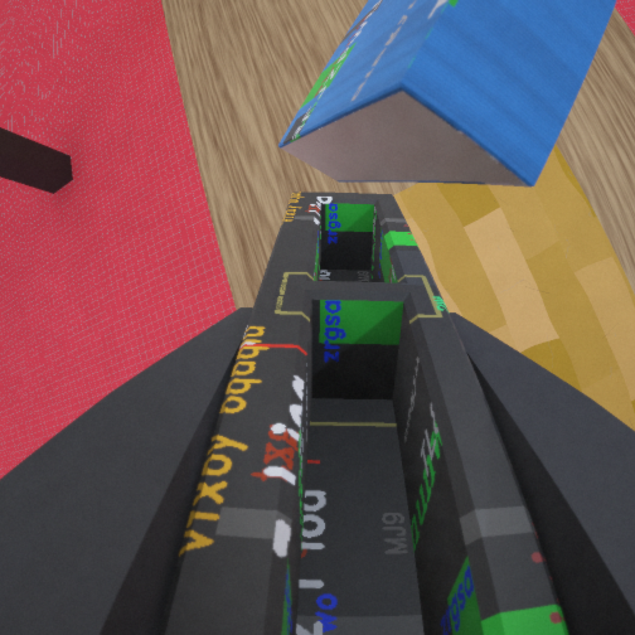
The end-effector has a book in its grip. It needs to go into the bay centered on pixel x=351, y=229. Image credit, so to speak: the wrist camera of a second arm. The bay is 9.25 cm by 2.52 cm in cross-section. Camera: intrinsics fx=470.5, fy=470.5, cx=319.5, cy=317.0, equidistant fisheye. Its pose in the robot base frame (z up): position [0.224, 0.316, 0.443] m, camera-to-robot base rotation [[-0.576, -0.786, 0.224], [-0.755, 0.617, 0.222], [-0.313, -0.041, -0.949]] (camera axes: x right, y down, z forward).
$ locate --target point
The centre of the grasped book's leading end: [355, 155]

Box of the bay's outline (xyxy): [313, 199, 399, 280]
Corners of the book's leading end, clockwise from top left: [277, 146], [398, 84], [533, 188], [339, 182]
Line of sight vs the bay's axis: 72°
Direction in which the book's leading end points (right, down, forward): [-0.48, 0.86, 0.13]
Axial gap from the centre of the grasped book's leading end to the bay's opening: 40 mm
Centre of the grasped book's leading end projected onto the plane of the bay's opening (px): [348, 329]
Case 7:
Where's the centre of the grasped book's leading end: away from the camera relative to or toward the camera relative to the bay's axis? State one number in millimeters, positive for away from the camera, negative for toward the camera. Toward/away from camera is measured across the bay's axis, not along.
-75
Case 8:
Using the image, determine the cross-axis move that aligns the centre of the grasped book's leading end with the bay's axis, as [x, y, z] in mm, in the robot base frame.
[40.1, -11.5, -62.8]
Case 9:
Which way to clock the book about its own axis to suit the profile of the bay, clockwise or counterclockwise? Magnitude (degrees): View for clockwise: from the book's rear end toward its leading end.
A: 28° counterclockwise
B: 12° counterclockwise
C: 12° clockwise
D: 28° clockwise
C
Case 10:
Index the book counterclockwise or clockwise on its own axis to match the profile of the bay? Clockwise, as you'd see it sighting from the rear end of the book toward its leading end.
Clockwise
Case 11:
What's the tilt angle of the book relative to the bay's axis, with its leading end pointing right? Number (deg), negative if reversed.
-27
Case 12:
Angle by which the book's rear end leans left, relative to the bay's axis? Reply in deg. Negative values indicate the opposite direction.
-27
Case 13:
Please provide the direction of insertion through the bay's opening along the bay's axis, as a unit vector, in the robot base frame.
[-0.58, 0.66, -0.49]
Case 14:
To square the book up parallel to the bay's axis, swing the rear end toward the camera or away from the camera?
Toward
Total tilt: 34°
